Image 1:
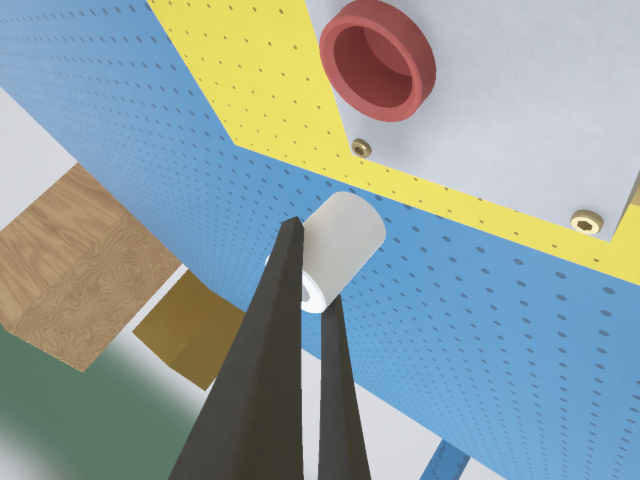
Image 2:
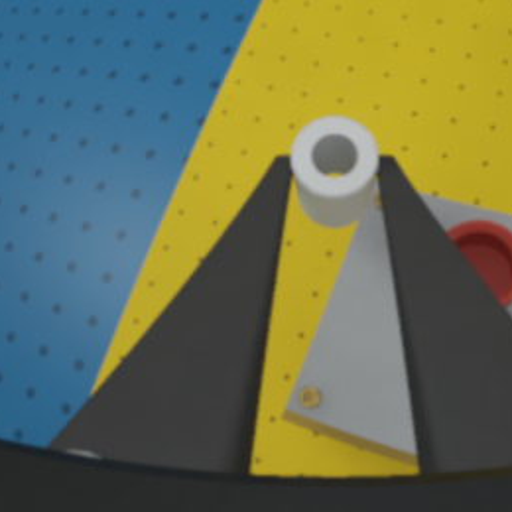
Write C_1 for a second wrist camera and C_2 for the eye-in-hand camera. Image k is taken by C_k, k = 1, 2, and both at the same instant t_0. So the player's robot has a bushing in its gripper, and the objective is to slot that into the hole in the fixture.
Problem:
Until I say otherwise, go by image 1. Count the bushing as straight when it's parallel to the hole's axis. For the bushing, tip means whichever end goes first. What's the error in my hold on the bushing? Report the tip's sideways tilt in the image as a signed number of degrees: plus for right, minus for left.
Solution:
6°
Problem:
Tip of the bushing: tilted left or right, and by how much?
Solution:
Right by 6°
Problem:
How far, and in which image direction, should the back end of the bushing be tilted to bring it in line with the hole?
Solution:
6° to the right
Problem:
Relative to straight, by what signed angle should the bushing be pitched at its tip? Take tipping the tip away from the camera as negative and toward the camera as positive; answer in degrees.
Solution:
+11°
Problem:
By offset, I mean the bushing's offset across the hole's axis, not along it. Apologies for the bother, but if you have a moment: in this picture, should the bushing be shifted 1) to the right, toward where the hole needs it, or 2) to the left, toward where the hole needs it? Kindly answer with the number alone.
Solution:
2
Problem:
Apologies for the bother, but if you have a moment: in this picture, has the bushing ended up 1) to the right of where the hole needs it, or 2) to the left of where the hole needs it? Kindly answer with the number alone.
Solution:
1
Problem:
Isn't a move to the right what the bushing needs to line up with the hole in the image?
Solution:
No
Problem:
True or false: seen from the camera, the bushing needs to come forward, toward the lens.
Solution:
True
